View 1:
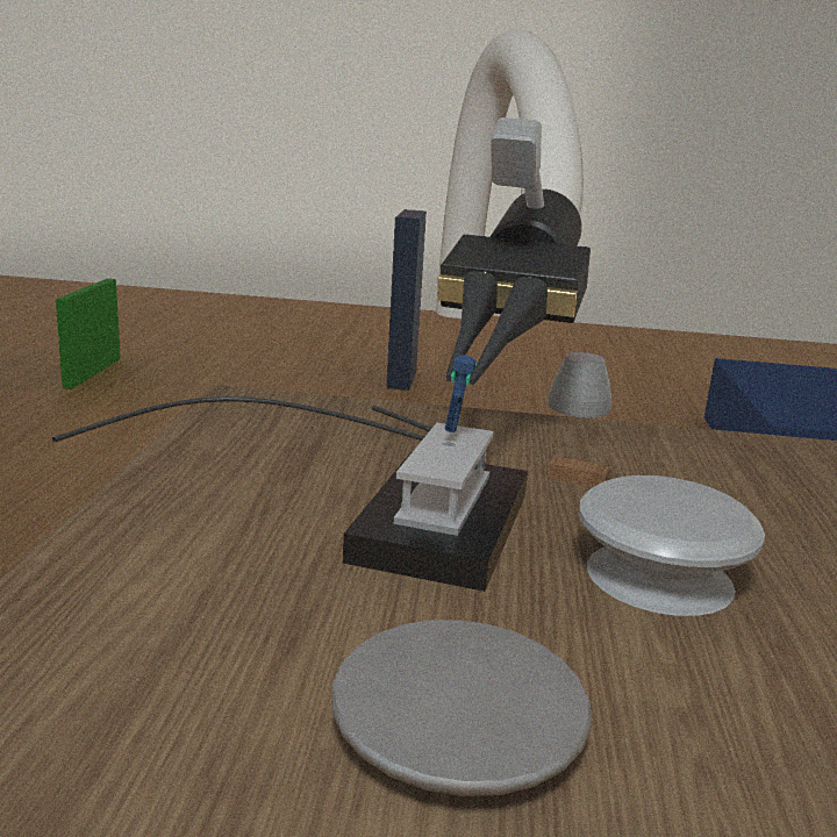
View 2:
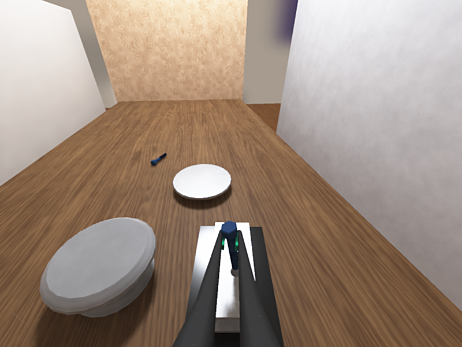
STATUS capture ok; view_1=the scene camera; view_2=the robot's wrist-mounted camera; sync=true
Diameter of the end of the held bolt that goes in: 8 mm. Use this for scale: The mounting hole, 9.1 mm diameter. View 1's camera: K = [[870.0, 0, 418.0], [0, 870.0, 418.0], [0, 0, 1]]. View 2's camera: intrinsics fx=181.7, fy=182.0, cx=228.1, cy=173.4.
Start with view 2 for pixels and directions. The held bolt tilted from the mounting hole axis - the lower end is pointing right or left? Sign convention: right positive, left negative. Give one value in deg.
9
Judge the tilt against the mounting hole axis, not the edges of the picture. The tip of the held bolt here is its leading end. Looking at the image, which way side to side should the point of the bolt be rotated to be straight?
Left
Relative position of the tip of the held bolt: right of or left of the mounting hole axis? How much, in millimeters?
0 mm
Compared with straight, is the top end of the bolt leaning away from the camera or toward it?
Away
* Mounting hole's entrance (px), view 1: x=449, y=443
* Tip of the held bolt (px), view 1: x=450, y=430
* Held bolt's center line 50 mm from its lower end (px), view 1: x=465, y=360
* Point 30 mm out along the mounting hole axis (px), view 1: x=452, y=400
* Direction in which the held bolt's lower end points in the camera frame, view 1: [-0.18, 0.89, 0.43]
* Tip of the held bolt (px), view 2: x=235, y=266
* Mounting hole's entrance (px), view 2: x=235, y=271
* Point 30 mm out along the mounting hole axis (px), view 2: x=236, y=253
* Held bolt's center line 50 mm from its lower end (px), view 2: x=228, y=227
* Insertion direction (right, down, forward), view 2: [-0.02, 0.83, 0.56]
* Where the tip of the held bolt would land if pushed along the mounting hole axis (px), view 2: x=235, y=271
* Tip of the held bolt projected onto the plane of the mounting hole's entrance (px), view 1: x=449, y=443
